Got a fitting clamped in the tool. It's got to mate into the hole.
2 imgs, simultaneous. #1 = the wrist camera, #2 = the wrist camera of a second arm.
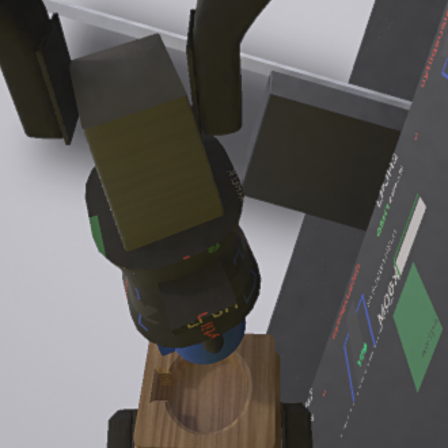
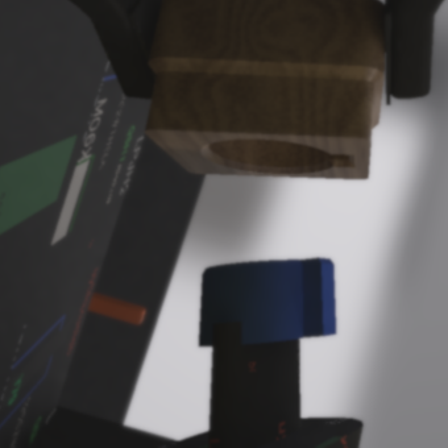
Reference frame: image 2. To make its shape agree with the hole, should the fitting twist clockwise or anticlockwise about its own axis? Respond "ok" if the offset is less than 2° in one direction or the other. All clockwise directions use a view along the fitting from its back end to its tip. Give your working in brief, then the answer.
Across its tip, its midline runs from (208,271) to (316,258)
Matched to the hole, that would run from (197,270) to (322,260)
So it's rolled about 22° anticlockwise
So: clockwise
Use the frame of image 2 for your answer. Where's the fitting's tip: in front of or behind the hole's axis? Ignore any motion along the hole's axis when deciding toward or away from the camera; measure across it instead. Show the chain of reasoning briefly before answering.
Image 2: tip at (260,265), hole at (270,158)
Image 1: tip at (208,327), hole at (208,386)
Let g be the gap along the axis, d the offset away from image 2's camera, and s the offset to the right in image 2
s ≈ 0.5 mm
In image 2 it looks 17.0 mm out along the axis: 0.97 g + 0.25 d = 17.0
In image 1 it looks 12.0 mm out along the axis: 0.38 g + 0.85 d + 0.37 s = 12.0
Solving: g = 15.8 mm, d = 6.9 mm
So: behind
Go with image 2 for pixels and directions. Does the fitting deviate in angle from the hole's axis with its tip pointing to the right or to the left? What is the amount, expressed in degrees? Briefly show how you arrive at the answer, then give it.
Tip at (260,265)
20 mm back along its center line: (258,408)
If it were straight, that would be at (243,409)
The difference has a component of 14.8 px to the right
At about 6.93 px/mm, that's 14.8 / 6.93 = 2.1 mm
Its back end leans asin(2.1 / 20) = 6° that way, so its tip points to the left
So: left, 6°
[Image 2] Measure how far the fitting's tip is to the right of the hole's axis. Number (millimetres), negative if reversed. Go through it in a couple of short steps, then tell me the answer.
Tip at (260,265), hole at (270,158)
Gap along the axis ≈ 15.8 mm
Pushed straight in, it lands at (271,168)
Its miss has a component of 3.0 px to the right
Scale that way ≈ 6.06 px/mm
Offset = 3.0 / 6.06 = 0.5 mm
So: 0.5
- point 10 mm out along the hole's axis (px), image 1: (205,368)
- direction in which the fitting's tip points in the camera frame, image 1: [0.13, 0.77, 0.62]
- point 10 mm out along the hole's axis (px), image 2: (262,221)
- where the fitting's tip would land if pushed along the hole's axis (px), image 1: (212,358)
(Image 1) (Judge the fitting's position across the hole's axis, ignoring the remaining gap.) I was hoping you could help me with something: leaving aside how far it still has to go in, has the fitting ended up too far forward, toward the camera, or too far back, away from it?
back
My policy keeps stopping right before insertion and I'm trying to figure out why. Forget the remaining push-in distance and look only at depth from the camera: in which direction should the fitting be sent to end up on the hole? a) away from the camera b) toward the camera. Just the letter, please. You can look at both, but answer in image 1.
b
